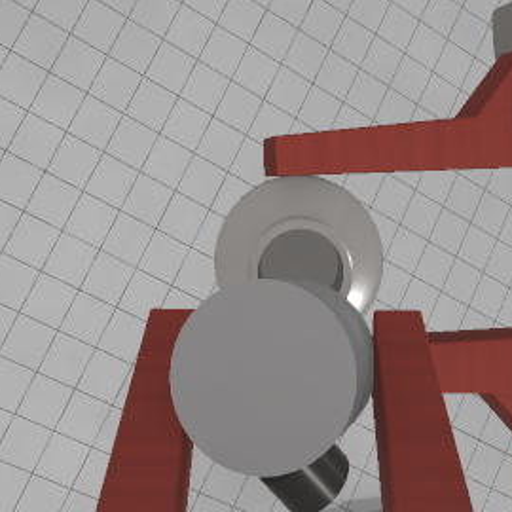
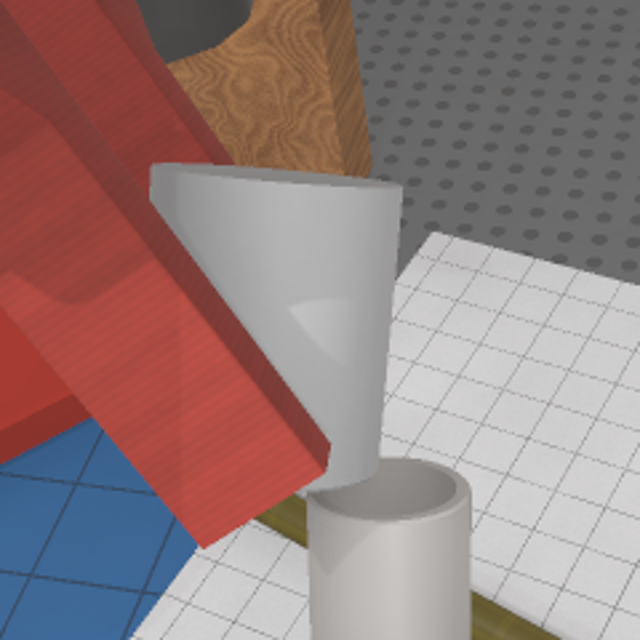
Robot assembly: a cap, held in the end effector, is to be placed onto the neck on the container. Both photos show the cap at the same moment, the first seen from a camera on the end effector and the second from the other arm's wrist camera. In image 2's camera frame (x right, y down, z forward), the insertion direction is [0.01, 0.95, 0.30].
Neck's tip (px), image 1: (300, 272)
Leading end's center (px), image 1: (297, 361)
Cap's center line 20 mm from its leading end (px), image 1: (264, 374)
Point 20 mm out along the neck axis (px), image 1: (303, 288)
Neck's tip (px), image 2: (388, 487)
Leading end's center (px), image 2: (255, 461)
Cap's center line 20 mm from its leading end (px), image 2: (276, 196)
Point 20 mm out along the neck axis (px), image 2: (386, 228)
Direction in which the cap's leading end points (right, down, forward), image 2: [-0.09, 0.99, 0.14]
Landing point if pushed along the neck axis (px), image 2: (256, 484)
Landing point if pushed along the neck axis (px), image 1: (297, 359)
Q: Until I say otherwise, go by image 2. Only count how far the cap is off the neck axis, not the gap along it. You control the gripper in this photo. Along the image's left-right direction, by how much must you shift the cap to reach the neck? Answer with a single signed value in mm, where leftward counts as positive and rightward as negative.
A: -9.9 mm
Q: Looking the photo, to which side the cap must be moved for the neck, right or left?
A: Right
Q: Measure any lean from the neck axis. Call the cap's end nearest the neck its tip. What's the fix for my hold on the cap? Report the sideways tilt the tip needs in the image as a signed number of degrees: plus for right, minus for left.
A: 6.1°
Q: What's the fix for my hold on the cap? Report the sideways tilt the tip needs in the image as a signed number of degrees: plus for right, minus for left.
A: 6.1°
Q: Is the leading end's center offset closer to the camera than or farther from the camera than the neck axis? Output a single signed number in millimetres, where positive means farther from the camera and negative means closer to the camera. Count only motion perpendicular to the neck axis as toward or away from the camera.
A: 1.3
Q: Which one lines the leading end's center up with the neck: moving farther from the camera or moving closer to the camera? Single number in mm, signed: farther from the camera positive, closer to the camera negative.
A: -1.3
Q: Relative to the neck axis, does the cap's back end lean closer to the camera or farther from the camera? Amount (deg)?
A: Farther, 9.3°
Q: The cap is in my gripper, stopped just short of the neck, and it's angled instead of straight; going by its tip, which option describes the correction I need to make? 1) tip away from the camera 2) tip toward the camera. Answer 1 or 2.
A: 1
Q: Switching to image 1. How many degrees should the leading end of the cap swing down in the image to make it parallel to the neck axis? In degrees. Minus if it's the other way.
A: -5.3
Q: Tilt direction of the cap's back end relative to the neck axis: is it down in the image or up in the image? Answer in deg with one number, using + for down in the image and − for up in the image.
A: -5.3
